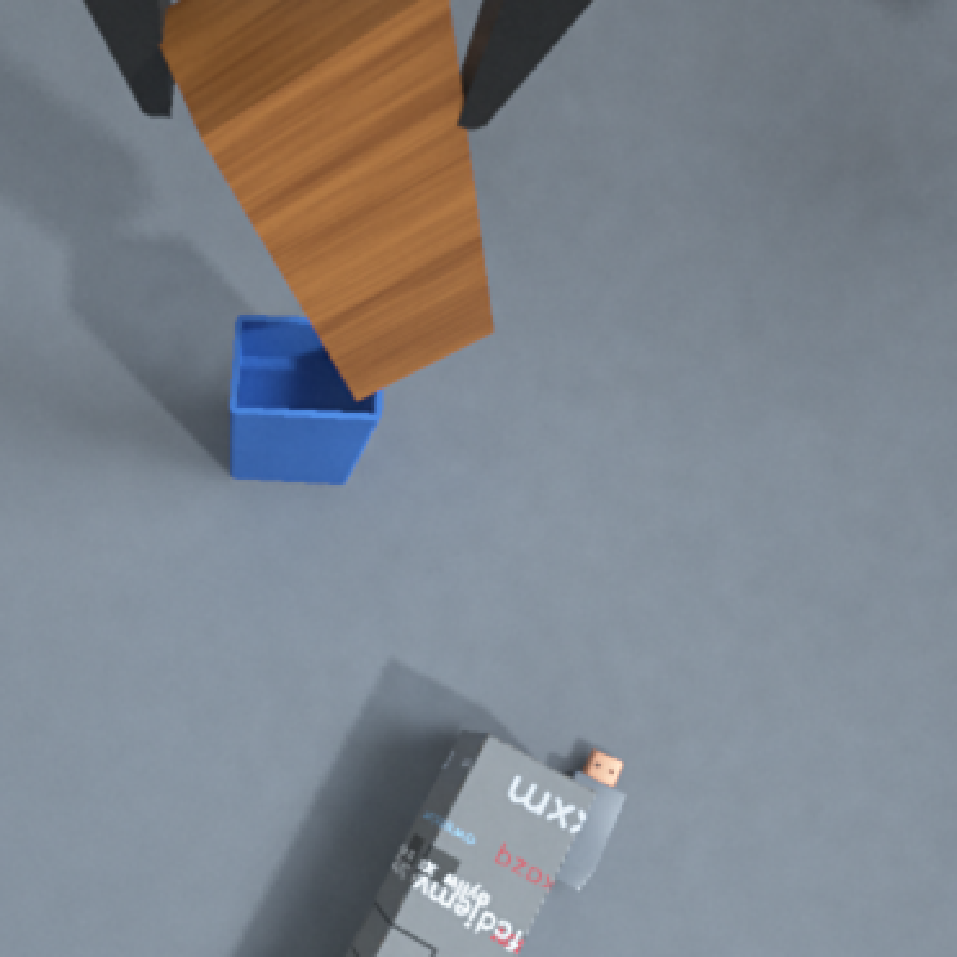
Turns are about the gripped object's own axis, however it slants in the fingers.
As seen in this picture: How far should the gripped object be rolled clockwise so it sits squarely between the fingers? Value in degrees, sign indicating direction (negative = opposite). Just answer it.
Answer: +27

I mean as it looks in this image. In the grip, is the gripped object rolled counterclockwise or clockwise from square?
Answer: counterclockwise

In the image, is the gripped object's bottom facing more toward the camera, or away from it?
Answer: away
